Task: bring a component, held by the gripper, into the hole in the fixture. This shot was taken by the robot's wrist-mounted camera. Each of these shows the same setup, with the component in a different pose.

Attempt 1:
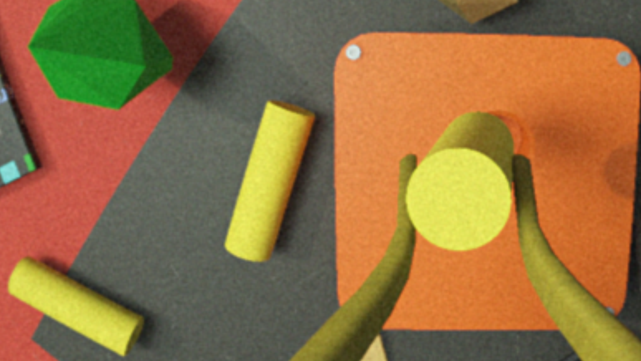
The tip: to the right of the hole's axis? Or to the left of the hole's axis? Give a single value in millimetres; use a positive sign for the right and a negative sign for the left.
-8.7

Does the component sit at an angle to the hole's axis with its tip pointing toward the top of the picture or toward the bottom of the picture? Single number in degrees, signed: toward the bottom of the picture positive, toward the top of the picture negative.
0
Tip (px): (478, 147)
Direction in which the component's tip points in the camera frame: [0.11, -0.22, 0.97]

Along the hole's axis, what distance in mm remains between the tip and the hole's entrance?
Unclear from nearly end-on: roughly 33 to 56 mm. A side view would help.

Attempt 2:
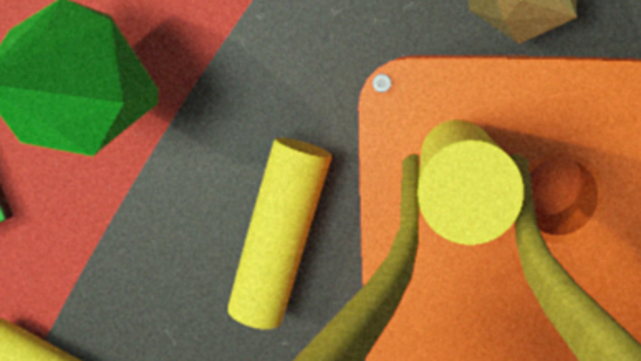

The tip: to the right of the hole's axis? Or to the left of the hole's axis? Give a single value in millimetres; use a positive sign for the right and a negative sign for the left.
-25.0

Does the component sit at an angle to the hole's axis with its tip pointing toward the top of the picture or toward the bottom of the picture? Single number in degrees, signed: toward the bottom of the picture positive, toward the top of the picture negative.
2
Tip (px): (457, 155)
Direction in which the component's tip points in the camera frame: [-0.02, -0.16, 0.99]
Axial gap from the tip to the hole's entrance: 1.2 mm
